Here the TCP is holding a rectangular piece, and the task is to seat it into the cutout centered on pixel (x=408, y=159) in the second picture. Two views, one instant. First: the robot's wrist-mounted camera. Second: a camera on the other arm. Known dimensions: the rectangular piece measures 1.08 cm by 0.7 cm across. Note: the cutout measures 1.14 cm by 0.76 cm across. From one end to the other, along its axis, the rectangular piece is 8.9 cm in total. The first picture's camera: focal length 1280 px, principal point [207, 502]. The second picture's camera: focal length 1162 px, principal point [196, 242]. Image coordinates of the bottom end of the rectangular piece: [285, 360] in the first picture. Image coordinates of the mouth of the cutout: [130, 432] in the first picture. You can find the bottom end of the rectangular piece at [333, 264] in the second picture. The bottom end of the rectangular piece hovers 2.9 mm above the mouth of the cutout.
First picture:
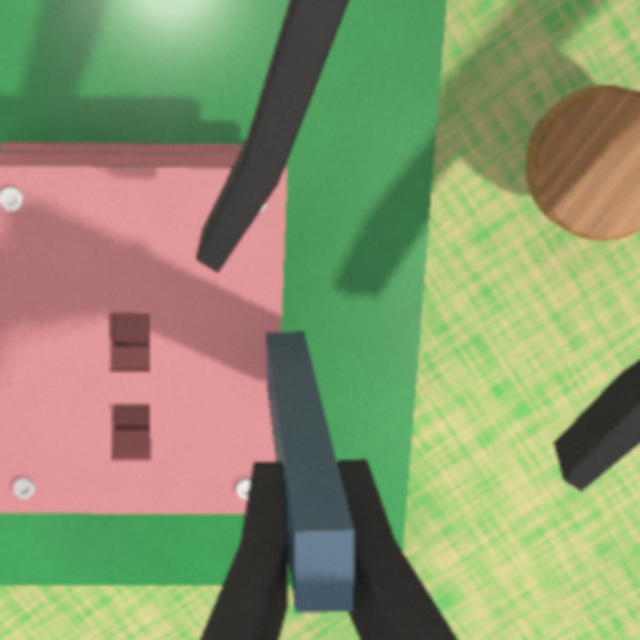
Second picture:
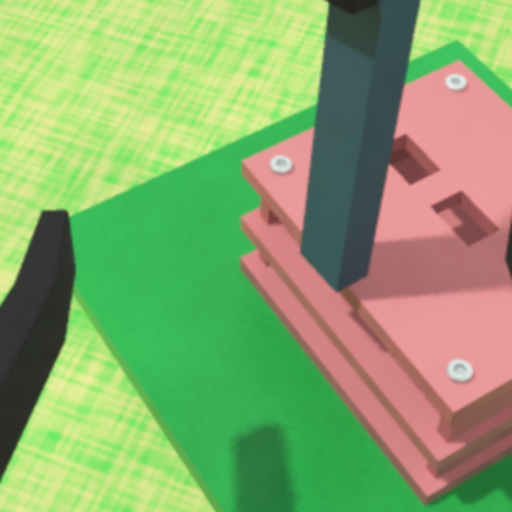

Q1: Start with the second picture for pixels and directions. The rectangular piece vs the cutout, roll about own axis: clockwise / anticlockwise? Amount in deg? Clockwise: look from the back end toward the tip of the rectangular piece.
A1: 3° anticlockwise

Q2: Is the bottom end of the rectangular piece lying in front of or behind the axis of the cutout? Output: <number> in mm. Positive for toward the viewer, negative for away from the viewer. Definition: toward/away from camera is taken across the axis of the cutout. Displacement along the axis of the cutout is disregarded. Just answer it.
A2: 31

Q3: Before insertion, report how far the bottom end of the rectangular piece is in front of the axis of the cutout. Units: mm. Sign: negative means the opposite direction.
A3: 31

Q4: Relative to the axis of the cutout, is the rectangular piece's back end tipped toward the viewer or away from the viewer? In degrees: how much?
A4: 1° away

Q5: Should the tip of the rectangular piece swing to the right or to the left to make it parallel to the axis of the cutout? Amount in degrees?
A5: 1° right

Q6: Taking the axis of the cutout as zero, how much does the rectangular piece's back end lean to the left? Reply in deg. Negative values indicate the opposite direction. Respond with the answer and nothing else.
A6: -1

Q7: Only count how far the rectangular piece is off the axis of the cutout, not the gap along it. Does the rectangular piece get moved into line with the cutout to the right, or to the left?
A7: right

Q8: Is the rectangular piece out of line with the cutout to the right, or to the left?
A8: left
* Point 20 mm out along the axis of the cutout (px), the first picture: [127, 470]
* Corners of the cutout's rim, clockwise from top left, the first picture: [110, 403], [150, 403], [150, 460], [111, 460]
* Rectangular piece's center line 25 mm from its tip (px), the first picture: [293, 403]
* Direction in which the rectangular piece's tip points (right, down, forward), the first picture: [0.00, -0.39, 0.92]
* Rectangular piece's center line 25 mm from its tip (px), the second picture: [348, 169]
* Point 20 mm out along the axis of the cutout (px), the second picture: [421, 85]
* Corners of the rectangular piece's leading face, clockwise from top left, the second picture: [299, 253], [330, 236], [367, 275], [336, 293]
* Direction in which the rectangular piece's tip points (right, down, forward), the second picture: [0.00, 0.63, 0.78]
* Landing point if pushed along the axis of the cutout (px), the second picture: [332, 274]
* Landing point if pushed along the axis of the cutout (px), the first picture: [284, 355]
